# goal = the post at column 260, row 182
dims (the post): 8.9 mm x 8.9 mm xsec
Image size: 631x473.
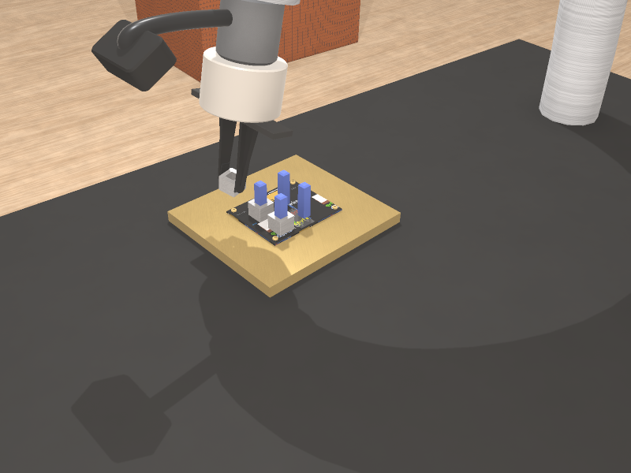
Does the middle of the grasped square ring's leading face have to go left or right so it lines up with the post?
Right
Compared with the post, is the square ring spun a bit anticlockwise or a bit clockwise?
anticlockwise
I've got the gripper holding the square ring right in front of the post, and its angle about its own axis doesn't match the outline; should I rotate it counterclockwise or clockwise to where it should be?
Rotate it 13° clockwise.
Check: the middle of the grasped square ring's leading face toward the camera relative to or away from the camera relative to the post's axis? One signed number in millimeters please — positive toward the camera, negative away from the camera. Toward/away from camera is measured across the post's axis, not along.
12.4
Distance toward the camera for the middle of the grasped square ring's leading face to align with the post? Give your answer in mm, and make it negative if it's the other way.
-12.4
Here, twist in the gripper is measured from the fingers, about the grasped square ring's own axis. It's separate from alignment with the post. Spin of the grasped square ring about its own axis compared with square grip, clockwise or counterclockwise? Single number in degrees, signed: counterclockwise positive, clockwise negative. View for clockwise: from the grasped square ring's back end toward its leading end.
13
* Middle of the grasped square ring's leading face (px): [232, 189]
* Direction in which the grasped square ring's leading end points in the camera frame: [-0.10, 0.75, 0.65]
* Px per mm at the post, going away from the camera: 0.5
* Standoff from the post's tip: 1.4 mm
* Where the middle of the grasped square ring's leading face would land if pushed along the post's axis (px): [232, 190]
